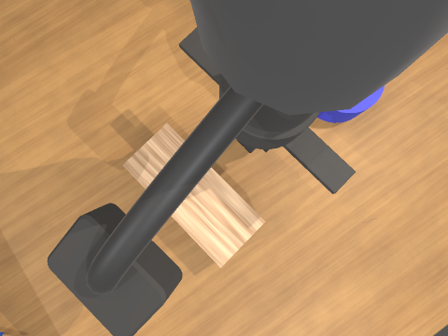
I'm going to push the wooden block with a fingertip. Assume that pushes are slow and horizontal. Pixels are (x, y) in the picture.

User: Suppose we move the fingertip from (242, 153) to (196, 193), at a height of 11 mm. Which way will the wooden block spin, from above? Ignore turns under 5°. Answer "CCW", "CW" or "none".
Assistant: none
